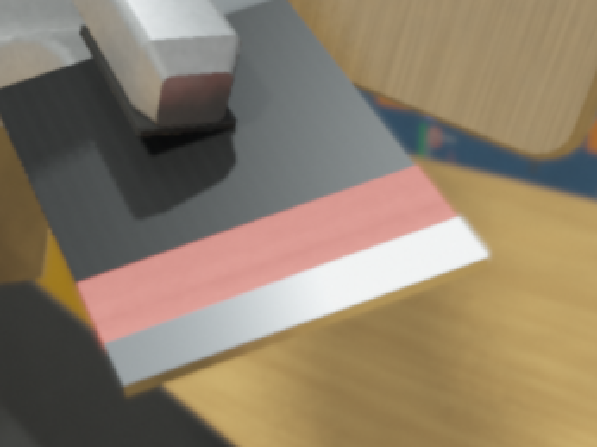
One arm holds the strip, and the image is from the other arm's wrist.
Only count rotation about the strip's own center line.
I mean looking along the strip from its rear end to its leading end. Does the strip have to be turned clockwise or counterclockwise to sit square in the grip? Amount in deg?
17° counterclockwise
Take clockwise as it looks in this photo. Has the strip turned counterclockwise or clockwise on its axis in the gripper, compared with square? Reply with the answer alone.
Counterclockwise
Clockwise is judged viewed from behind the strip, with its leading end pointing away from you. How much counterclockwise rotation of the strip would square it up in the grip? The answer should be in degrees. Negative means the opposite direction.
17
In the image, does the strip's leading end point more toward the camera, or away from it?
Toward
